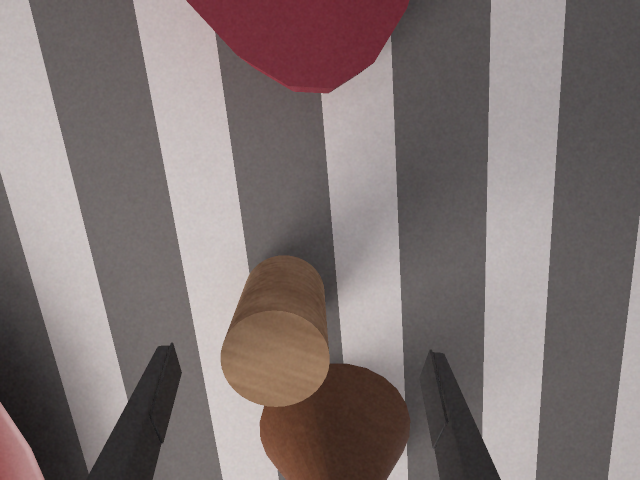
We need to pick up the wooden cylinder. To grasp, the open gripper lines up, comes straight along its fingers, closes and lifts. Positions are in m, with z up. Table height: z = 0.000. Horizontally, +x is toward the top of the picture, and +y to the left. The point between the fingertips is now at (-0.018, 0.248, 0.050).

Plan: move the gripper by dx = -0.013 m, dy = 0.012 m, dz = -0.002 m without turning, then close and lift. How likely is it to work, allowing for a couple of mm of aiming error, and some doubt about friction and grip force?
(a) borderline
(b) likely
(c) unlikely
a

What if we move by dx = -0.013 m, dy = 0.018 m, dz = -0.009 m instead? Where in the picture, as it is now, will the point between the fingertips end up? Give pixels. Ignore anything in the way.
(245, 383)

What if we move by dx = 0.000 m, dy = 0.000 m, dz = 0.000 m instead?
(301, 361)
